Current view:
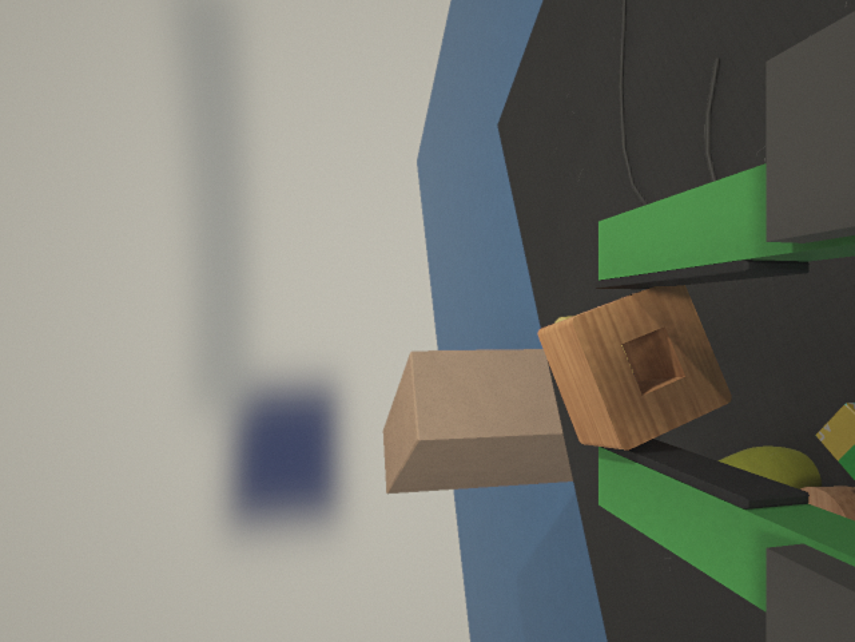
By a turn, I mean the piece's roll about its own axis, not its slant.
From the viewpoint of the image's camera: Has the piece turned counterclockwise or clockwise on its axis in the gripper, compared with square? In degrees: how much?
counterclockwise, 19°
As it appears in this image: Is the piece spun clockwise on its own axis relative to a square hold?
no
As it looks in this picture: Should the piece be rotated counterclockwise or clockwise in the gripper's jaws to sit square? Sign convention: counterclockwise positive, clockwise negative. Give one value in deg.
-19
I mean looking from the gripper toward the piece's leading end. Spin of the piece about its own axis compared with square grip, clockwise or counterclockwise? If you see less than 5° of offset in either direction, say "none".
counterclockwise
